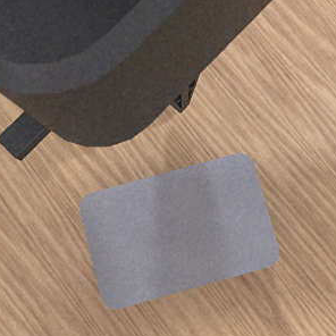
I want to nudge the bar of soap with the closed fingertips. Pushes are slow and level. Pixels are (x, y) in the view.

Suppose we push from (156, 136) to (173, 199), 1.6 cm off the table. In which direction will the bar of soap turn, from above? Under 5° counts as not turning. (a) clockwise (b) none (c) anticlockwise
b
